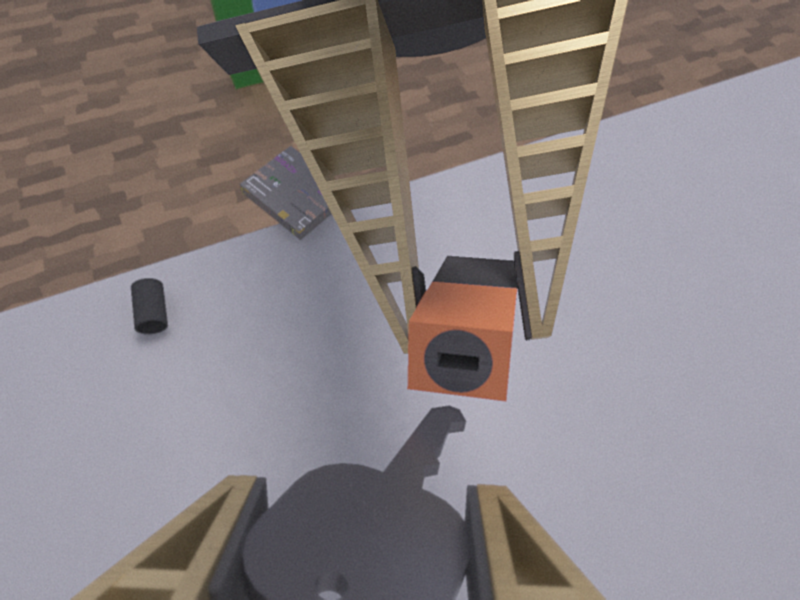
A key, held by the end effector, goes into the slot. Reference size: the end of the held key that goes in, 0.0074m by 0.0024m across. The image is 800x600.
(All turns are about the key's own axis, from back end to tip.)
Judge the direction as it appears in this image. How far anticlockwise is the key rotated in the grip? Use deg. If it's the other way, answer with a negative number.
-8.0
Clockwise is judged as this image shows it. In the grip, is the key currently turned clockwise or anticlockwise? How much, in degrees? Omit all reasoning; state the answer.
8.0° clockwise
